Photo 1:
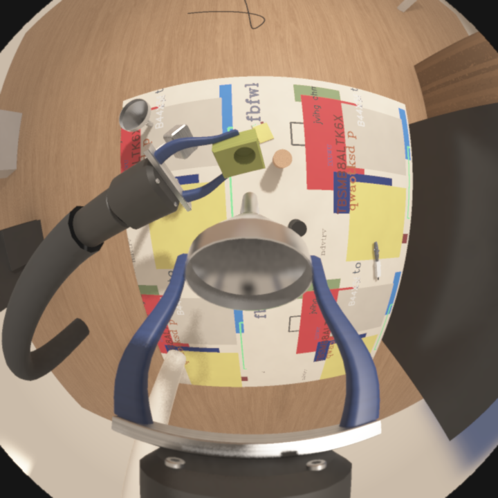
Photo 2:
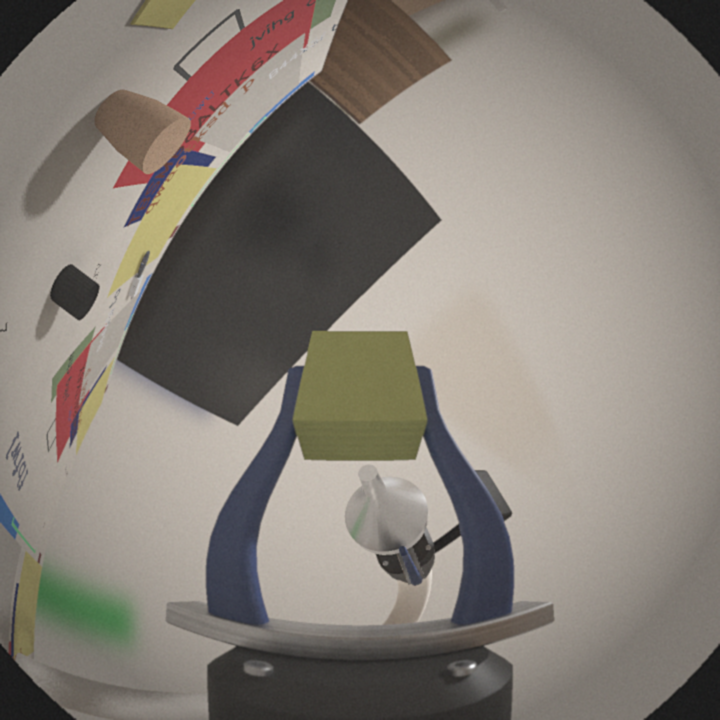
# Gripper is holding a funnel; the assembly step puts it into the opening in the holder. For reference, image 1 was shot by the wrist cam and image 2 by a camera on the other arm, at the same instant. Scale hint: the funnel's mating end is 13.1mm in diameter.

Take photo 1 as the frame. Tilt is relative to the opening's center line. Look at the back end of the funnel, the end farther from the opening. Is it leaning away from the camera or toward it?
Toward it

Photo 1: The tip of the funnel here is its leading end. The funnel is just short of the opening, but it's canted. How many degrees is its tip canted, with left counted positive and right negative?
-4°

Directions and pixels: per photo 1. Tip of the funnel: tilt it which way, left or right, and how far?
4° to the left

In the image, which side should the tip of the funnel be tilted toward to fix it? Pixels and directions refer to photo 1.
Left

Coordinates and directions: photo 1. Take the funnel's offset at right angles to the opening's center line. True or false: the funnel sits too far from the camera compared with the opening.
False

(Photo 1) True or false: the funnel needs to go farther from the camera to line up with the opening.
True
